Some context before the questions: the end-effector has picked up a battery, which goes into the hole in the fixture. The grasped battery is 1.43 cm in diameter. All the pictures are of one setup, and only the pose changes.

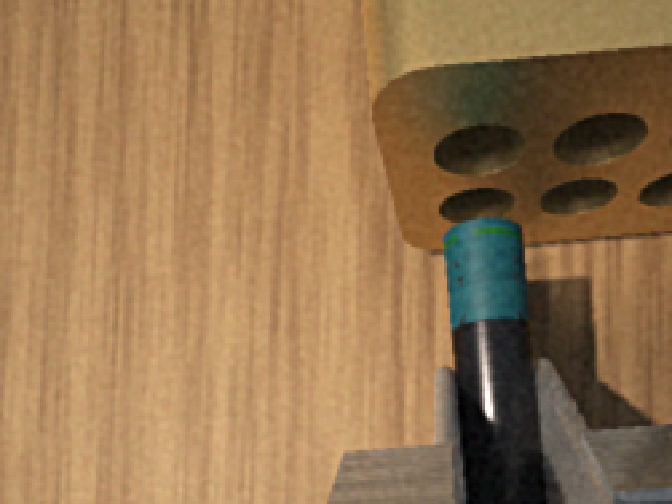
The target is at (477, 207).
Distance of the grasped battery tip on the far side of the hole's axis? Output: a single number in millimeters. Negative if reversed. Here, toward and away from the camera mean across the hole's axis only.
-6.9
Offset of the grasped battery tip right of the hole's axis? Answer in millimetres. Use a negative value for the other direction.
0.5
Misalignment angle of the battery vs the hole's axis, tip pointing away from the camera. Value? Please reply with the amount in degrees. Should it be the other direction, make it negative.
-1
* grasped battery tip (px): (482, 232)

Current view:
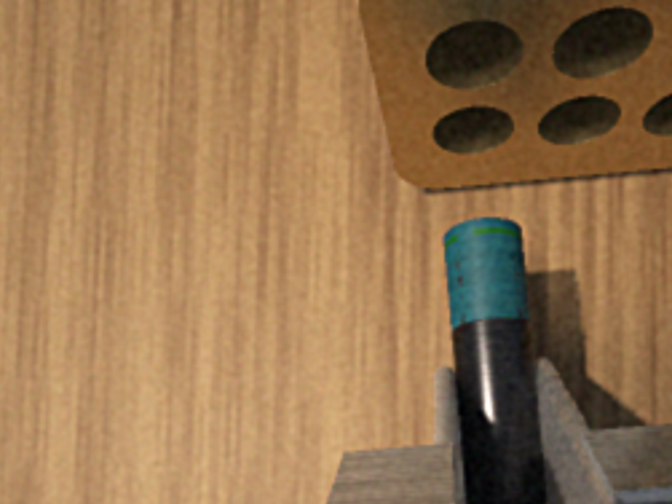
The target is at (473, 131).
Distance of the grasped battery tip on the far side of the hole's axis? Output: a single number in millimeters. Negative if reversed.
0.0
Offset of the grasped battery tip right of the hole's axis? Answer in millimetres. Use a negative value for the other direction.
0.0
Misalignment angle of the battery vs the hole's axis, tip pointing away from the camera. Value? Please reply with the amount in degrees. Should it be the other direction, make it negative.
0
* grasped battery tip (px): (482, 233)

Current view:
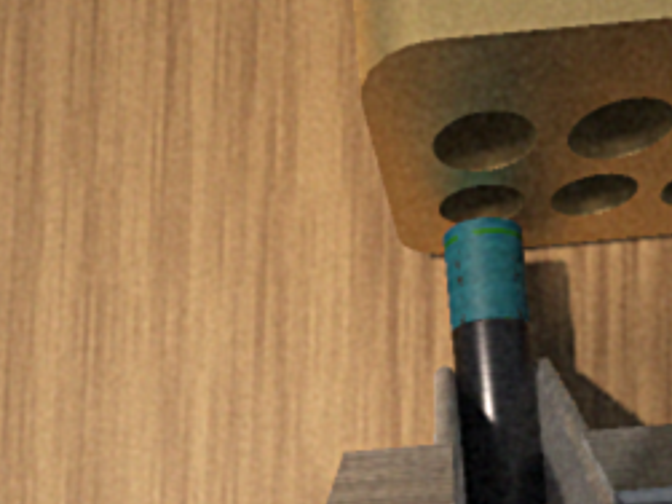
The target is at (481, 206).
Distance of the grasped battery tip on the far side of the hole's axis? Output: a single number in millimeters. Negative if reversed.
5.1
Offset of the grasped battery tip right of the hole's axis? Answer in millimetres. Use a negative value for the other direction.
-0.3
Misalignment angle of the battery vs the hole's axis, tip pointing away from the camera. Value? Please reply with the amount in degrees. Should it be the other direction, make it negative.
0
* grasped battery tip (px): (482, 233)

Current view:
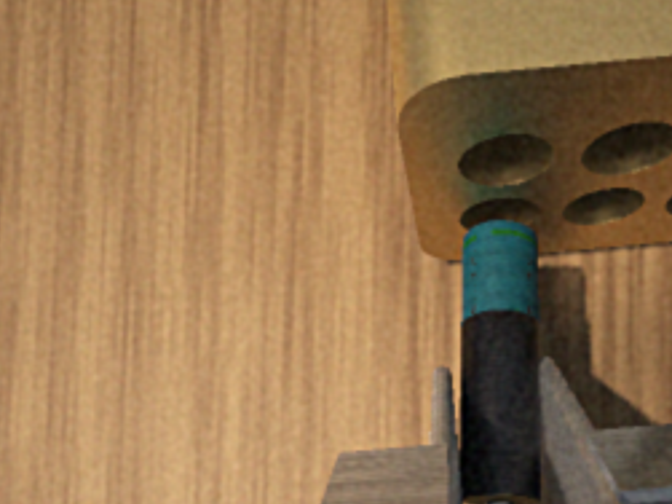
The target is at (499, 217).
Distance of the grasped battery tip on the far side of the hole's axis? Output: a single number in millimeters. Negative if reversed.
2.5
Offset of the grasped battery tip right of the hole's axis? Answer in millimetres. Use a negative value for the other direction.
-0.3
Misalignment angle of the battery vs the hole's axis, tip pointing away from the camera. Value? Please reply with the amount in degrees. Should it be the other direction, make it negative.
10
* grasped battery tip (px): (500, 241)

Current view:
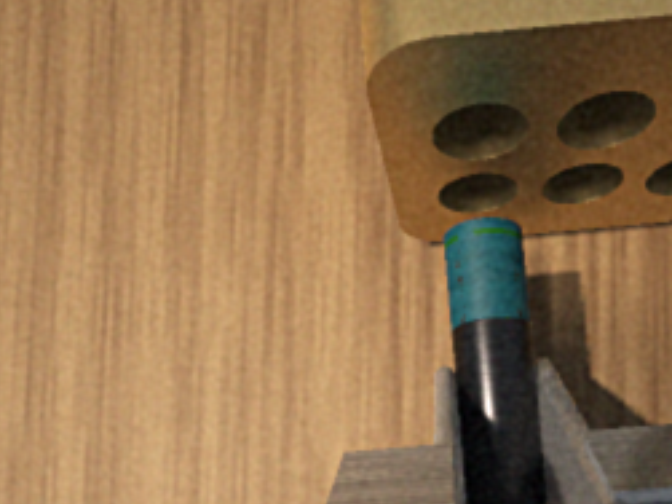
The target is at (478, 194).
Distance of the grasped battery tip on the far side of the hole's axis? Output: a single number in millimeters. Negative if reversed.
-1.9
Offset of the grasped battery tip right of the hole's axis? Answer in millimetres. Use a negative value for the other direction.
0.2
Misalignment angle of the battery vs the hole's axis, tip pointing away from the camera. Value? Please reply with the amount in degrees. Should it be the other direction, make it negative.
0
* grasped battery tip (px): (482, 233)
